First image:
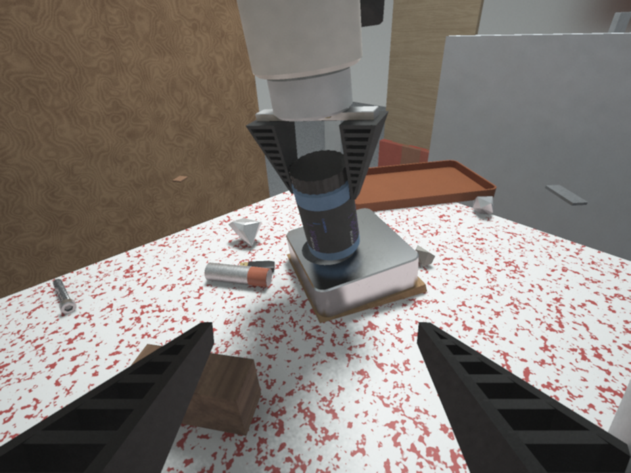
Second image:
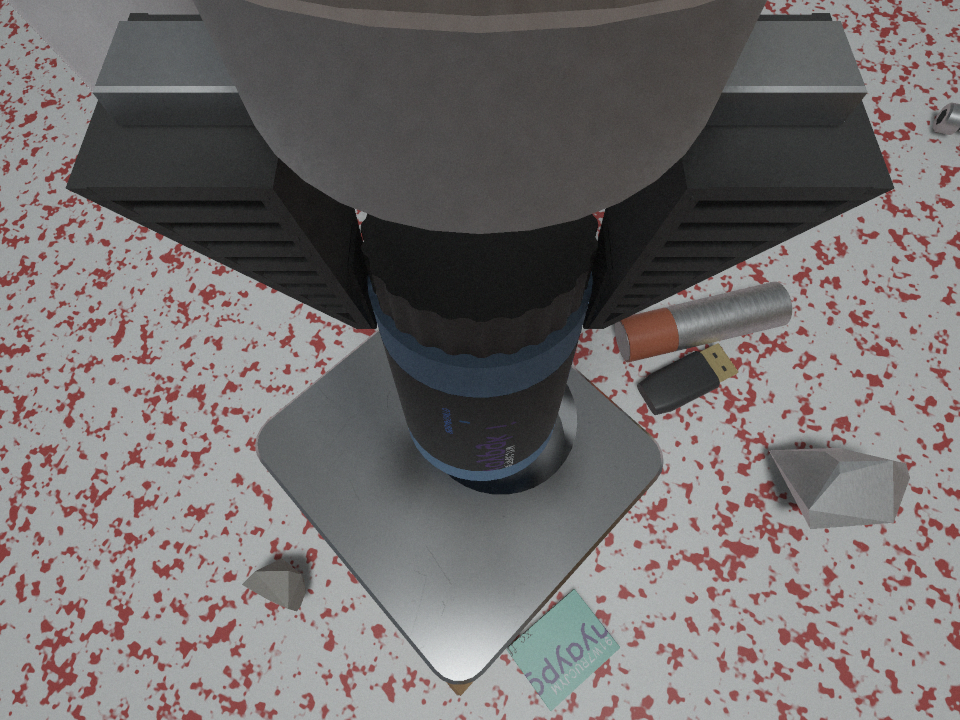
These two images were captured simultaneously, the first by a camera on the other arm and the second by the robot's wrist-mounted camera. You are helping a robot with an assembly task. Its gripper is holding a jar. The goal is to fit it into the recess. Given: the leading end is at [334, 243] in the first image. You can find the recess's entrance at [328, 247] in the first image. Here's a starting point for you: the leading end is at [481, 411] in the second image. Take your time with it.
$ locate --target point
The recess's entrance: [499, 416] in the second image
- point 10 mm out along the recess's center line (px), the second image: [500, 407]
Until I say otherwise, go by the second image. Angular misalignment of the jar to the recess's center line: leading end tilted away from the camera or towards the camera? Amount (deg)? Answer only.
towards, 8°
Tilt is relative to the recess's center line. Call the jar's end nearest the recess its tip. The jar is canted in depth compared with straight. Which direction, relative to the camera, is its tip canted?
Toward the camera
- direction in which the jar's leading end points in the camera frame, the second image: [0.01, 0.51, 0.86]
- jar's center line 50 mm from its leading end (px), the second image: [480, 325]
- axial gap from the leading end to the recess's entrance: 6.2 mm
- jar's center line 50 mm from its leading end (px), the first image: [325, 200]
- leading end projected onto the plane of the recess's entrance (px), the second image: [481, 416]
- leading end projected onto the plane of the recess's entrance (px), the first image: [335, 248]
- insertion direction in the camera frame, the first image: [0.13, 0.82, 0.56]
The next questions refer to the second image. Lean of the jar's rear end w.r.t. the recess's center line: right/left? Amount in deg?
left, 1°
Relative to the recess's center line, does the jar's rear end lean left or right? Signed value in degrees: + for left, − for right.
1
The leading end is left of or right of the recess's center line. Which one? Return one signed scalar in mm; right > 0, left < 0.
-6.4
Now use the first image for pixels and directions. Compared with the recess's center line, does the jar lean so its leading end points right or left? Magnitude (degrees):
right, 3°
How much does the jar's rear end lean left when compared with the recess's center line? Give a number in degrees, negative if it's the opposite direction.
3
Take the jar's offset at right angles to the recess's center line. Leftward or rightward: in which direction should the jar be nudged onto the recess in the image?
Leftward
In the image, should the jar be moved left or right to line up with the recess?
Left
